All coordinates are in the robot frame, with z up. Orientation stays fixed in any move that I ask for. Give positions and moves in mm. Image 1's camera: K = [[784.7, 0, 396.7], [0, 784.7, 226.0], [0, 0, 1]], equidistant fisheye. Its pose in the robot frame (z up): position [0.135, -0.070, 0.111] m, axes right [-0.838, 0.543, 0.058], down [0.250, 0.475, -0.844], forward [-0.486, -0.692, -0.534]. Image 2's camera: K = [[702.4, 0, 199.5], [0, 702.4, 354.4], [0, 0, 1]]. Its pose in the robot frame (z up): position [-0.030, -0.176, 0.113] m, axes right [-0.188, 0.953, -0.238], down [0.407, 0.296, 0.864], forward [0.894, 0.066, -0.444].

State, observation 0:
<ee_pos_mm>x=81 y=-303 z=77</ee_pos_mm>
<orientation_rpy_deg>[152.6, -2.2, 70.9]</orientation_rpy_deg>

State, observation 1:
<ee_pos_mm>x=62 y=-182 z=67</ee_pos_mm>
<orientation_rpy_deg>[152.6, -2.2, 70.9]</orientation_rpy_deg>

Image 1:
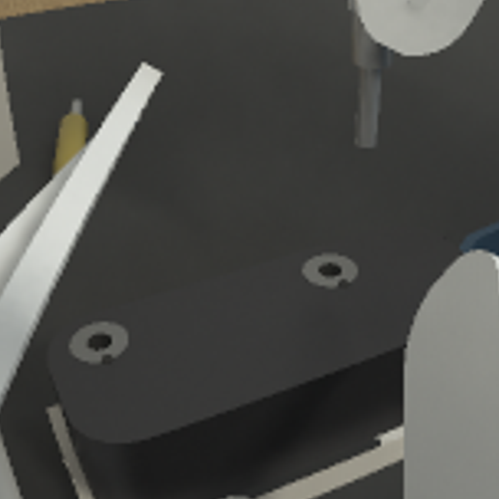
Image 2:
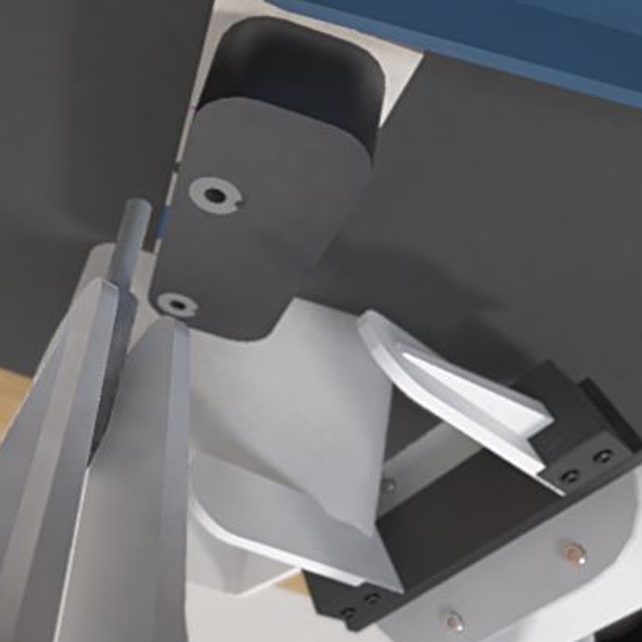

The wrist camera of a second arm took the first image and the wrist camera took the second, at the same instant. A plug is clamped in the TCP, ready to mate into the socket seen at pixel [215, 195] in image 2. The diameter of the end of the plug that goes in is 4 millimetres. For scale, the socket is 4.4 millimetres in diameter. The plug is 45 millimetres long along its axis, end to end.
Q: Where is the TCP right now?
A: x=62 y=-182 z=67

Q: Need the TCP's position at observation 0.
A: x=81 y=-303 z=77

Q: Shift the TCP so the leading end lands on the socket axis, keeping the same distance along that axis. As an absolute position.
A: x=76 y=-170 z=67
